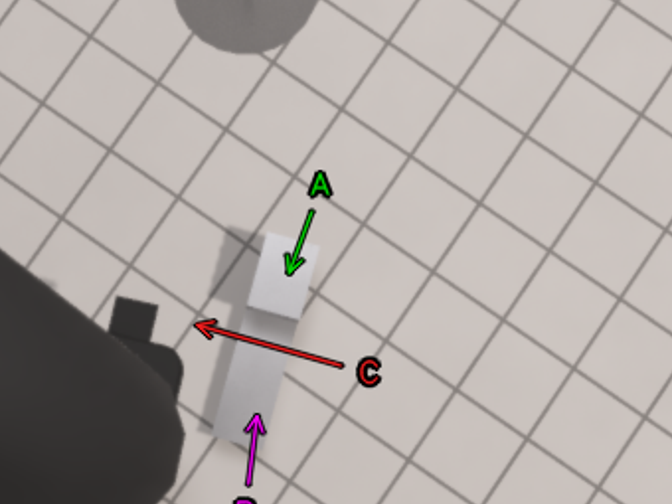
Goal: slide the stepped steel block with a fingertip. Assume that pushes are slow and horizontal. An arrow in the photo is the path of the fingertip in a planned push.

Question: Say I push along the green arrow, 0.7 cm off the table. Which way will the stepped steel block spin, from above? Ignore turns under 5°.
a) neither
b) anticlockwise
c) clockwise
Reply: a
